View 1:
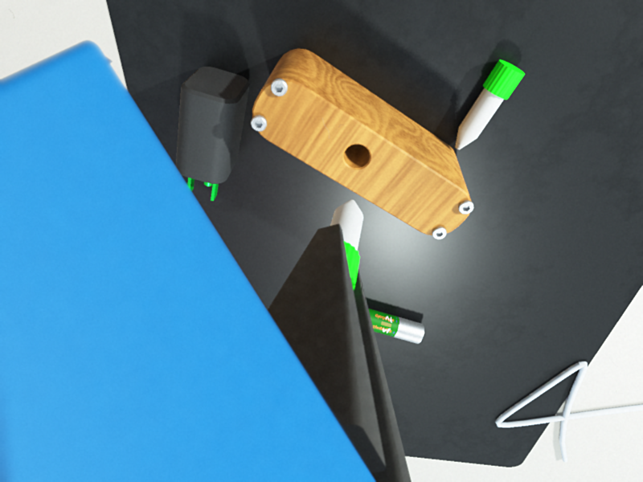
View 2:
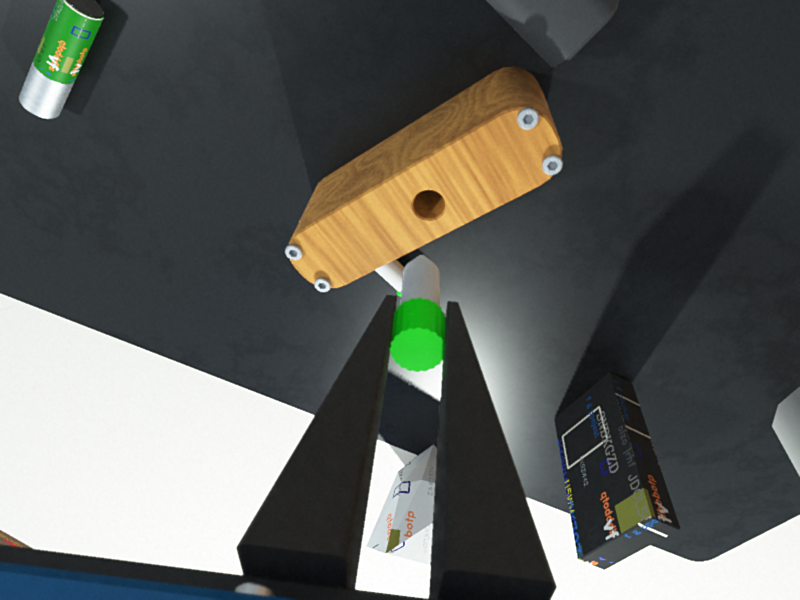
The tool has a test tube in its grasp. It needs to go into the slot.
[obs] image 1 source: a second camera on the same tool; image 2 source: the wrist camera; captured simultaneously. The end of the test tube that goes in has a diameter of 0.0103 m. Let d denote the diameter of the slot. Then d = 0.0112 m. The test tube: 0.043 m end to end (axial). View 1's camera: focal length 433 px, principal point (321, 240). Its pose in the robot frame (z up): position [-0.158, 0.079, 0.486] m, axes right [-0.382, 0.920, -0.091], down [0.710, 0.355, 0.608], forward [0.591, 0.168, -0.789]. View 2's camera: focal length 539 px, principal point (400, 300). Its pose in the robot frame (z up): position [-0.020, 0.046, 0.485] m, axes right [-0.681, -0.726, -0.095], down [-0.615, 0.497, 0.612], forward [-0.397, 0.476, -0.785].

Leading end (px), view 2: (421, 258)
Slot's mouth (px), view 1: (356, 156)

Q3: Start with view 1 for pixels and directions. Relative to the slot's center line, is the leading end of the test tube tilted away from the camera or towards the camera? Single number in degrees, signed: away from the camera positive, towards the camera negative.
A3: 0

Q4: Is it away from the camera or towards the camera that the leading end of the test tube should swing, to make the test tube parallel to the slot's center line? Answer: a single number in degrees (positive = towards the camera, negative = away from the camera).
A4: 0

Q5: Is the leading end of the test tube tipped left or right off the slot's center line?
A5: Right

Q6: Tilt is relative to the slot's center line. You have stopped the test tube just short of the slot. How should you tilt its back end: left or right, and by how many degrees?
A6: Right, 5°
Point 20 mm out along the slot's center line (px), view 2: (425, 235)

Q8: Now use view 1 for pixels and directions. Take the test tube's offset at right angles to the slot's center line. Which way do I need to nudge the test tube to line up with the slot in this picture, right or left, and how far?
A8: Right, 1 mm
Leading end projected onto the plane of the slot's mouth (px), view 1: (354, 158)
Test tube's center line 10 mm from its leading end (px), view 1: (348, 218)

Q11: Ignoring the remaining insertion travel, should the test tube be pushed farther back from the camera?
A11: No.

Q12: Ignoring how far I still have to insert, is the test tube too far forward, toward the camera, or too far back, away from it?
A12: It's too far back.
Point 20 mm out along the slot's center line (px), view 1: (355, 180)
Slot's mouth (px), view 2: (428, 205)
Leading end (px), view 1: (351, 202)
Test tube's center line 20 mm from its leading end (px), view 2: (420, 295)
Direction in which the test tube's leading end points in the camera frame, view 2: [0.05, -0.55, 0.84]
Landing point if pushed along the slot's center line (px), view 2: (428, 202)

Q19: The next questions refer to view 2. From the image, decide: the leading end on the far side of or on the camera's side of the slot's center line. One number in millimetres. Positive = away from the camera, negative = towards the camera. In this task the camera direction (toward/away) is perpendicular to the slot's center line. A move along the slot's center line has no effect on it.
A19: -1
